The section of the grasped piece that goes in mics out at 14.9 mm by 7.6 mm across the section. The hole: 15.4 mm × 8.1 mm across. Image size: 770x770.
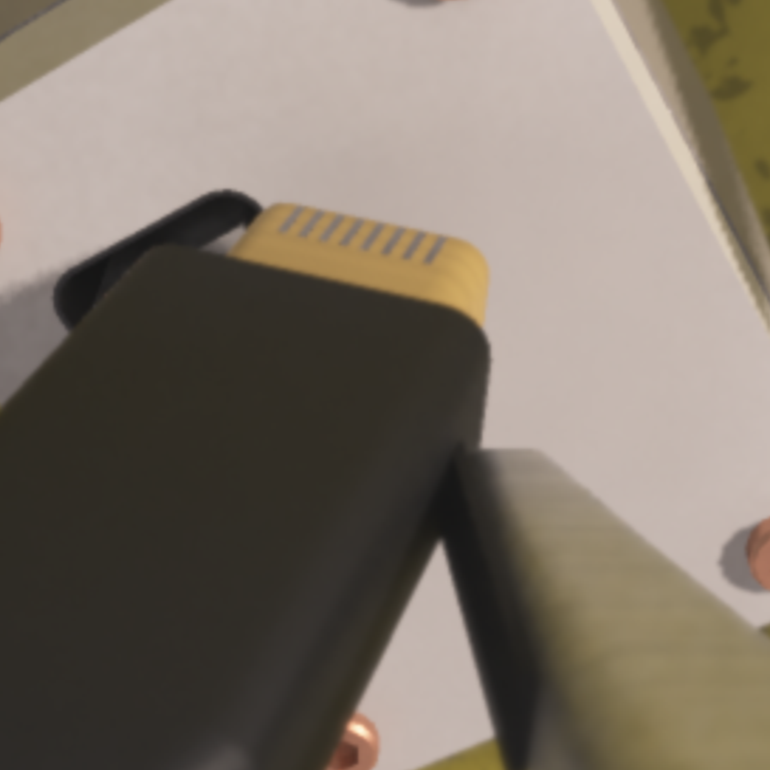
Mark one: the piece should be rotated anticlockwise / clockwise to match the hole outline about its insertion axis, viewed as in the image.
anticlockwise

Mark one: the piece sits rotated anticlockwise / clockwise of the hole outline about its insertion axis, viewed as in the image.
clockwise

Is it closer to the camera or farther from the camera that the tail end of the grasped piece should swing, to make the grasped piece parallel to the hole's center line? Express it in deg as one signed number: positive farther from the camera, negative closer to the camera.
-5.9

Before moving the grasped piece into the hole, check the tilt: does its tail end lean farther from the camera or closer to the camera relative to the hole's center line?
farther

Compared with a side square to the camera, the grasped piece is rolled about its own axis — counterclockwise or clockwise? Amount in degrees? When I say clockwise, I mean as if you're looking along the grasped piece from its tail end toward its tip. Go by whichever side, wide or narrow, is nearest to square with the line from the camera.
counterclockwise, 26.3 degrees

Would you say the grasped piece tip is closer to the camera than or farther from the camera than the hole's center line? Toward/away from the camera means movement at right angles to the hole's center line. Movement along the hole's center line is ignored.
closer

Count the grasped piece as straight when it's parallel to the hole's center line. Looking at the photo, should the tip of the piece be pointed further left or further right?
It should be pointed further left.

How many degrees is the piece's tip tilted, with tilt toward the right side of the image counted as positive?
16.4°
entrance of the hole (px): (173,285)
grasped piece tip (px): (370,273)
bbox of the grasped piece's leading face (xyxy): [255, 194, 494, 352]
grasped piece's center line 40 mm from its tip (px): (77,694)
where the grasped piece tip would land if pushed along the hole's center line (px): (373,223)
